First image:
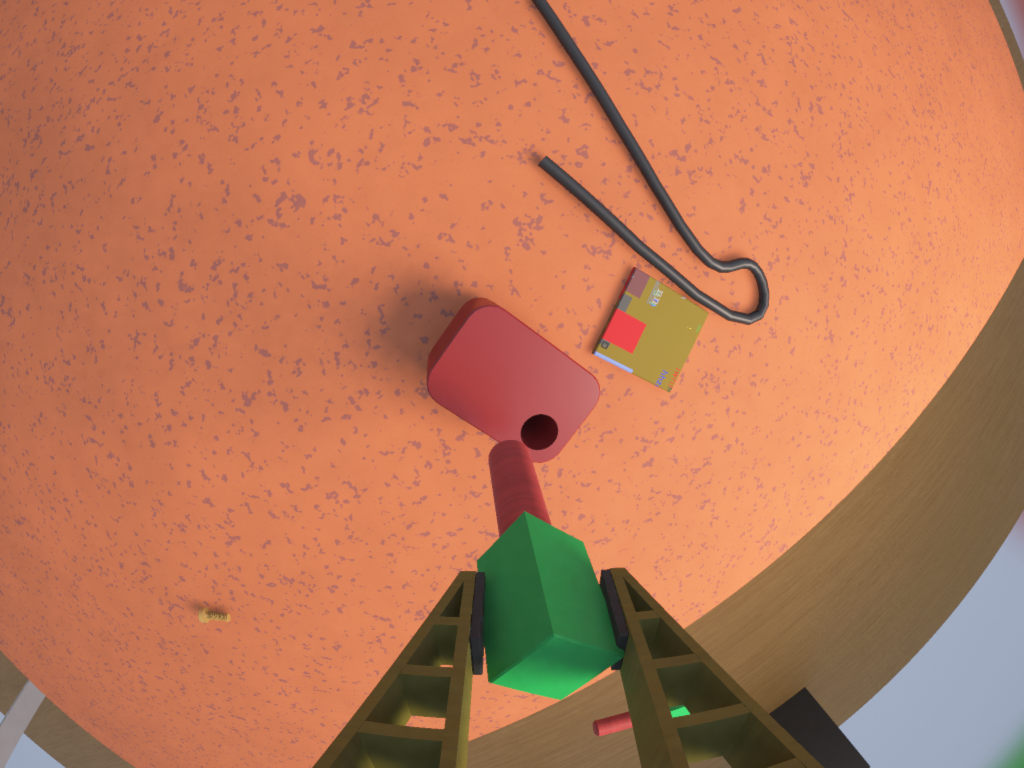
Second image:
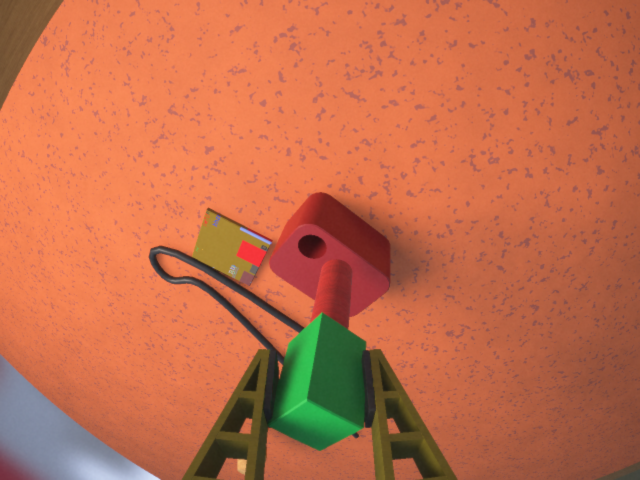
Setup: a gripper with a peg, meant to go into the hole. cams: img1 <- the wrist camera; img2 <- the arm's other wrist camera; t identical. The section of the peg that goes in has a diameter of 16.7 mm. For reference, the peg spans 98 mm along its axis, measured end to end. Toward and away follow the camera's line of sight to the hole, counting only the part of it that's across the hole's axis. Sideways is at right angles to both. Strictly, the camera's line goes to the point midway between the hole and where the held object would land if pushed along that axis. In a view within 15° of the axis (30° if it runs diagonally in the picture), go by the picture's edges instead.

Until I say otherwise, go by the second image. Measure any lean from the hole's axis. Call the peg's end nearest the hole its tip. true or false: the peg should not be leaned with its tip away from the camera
true
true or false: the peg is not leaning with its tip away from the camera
false
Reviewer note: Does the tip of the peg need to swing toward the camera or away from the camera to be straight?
The tip needs to swing 7° toward the camera.
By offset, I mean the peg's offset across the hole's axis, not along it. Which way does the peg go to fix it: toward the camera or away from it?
Away from the camera, 4.1 mm.
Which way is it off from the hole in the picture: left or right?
Right
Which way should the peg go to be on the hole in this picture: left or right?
left
